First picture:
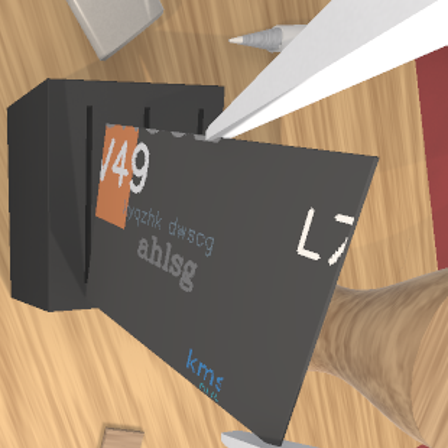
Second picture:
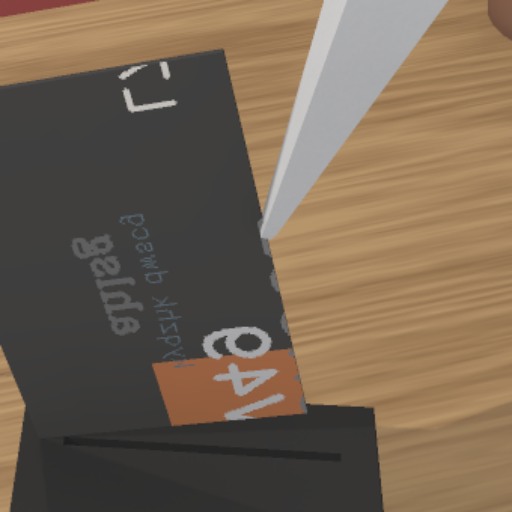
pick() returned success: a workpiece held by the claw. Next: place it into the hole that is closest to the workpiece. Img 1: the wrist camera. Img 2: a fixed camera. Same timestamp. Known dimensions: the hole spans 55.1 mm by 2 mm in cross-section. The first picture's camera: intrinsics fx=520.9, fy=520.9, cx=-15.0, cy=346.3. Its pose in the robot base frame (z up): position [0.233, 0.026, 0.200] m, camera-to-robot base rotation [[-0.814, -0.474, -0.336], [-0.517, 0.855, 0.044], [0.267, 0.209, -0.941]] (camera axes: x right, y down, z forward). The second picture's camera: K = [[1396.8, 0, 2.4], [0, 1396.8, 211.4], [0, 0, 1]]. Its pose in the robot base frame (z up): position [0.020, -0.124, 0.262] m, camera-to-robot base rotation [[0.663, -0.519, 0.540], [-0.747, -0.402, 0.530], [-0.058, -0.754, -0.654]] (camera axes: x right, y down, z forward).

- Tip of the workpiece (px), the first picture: (96, 217)
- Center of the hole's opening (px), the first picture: (88, 197)
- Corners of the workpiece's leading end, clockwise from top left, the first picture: (105, 128), (108, 128), (88, 293), (85, 294)
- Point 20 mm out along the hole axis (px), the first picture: (120, 193)
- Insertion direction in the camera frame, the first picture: [-0.27, -0.21, 0.94]
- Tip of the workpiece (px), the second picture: (170, 425)
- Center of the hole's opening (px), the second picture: (200, 449)
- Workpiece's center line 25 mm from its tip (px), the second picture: (141, 338)
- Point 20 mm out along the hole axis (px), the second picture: (204, 381)
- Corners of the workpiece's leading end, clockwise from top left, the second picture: (46, 435), (300, 410), (300, 414), (45, 438)
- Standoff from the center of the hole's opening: 6.3 mm
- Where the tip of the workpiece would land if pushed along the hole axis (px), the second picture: (169, 445)
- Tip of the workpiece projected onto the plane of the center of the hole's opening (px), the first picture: (87, 217)
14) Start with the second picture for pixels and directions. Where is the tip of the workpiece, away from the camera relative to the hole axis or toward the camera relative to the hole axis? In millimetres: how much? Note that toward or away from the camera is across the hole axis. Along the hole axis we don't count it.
0.4 mm away
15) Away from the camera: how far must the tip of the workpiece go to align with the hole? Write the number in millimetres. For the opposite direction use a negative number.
-0.4
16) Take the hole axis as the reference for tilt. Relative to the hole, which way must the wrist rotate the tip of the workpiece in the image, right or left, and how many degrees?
Left, 13 degrees
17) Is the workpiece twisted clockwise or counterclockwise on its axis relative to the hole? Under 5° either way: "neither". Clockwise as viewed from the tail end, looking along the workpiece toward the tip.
neither
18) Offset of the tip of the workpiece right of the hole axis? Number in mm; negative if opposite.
-6.3
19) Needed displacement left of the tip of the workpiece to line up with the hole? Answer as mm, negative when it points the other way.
-6.3
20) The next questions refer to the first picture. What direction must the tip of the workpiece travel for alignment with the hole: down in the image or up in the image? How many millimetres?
6.2 mm up
